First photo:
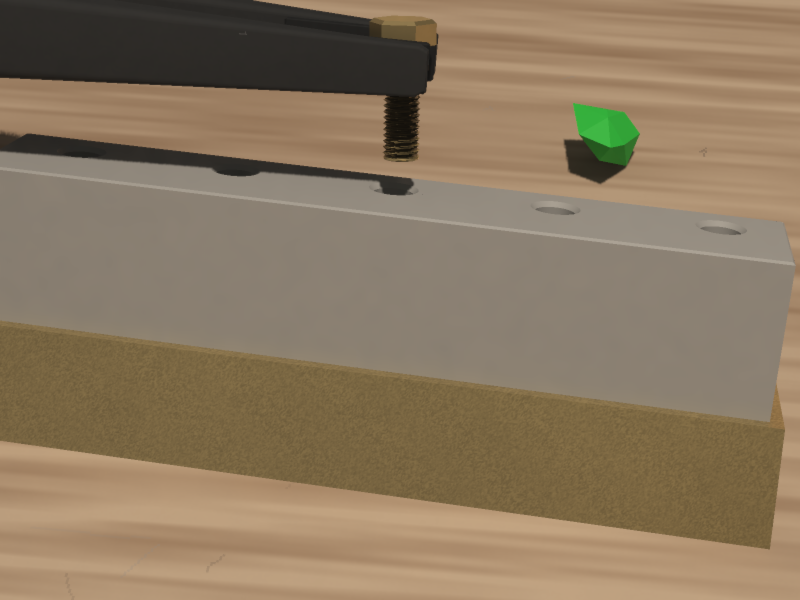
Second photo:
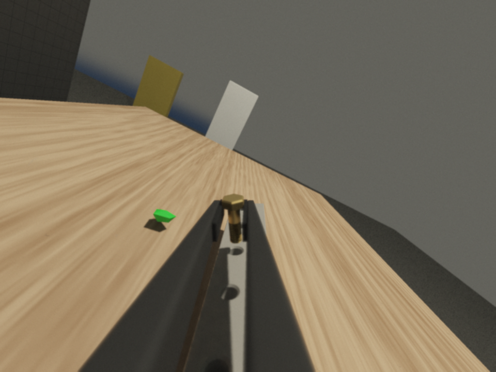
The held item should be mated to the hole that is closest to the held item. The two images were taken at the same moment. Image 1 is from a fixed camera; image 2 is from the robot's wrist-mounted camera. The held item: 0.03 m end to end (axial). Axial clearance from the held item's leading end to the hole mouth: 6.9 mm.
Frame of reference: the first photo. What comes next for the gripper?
Tilt the held item's rear end 3.9° to the right and 2.9° nearer to the camera, pivoting on its tip. Move the held item 1.0 mm to the left. Then push it straight in.
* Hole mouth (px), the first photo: [393, 188]
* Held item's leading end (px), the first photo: [401, 158]
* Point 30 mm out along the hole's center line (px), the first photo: [405, 52]
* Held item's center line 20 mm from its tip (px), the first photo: [402, 66]
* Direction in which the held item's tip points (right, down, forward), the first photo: [-0.01, 0.96, 0.27]
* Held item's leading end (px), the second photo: [236, 240]
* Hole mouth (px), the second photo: [235, 250]
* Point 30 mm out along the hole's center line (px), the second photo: [234, 207]
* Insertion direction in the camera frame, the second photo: [0.00, 0.96, 0.29]
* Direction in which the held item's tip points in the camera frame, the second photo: [0.04, 0.93, 0.36]
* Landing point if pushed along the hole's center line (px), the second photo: [236, 249]
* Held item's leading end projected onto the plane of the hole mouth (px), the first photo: [398, 189]
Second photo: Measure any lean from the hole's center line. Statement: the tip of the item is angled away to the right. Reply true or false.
true
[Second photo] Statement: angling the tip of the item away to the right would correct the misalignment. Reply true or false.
false
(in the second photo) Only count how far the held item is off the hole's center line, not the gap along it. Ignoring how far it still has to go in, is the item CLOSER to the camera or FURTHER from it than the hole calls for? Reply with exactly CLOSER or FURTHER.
FURTHER
